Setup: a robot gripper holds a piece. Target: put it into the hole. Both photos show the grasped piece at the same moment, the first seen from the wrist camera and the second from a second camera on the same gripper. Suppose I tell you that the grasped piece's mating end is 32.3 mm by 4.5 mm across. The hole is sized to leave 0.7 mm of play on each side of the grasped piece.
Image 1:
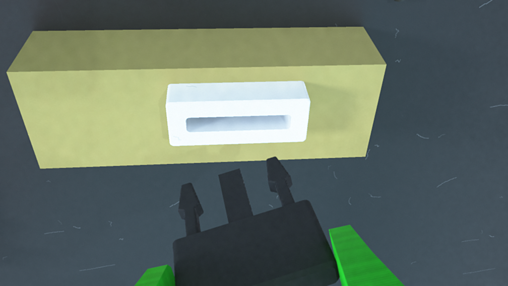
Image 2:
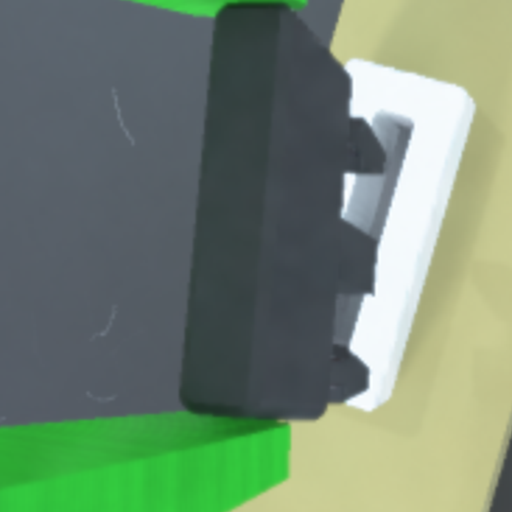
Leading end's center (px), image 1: (230, 176)
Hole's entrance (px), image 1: (238, 123)
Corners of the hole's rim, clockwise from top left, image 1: (185, 117), (291, 114), (290, 129), (186, 132)
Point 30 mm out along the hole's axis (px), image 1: (245, 189)
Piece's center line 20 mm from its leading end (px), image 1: (242, 223)
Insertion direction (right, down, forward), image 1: [-0.09, -0.63, 0.78]
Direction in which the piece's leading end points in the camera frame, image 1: [-0.19, -0.55, 0.82]
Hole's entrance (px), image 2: (361, 233)
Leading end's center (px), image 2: (359, 268)
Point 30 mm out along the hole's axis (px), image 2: (309, 224)
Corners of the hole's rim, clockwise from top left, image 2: (375, 107), (416, 118), (346, 359), (305, 346)
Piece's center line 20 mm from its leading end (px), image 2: (312, 243)
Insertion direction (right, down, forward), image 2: [0.17, 0.03, 0.98]
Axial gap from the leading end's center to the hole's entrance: 19.4 mm
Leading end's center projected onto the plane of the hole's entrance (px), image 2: (386, 269)
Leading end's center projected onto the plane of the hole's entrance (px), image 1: (227, 135)

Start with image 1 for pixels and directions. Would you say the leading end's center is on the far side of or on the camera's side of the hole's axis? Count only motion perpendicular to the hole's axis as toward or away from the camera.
Far side

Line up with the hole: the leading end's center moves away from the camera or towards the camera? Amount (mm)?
4.5 mm towards

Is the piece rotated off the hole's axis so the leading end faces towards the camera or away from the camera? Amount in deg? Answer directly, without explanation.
5° away

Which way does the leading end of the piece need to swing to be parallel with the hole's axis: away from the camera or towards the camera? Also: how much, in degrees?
5° towards

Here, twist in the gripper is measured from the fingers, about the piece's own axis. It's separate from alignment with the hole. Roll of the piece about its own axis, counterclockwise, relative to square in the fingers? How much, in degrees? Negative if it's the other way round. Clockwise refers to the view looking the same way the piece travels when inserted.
0

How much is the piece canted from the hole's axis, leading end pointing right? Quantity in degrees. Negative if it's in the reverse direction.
-6

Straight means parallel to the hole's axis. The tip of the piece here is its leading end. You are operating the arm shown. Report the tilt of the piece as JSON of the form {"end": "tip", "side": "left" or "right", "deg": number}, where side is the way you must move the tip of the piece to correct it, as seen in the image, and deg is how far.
{"end": "tip", "side": "right", "deg": 6}

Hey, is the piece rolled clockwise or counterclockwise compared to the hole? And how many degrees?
14° counterclockwise

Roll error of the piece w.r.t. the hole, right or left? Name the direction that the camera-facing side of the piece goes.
Left

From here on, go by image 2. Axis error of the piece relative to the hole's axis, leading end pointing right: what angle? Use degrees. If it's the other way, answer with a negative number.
3

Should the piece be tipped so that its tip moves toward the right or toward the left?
Its tip should move toward the left.
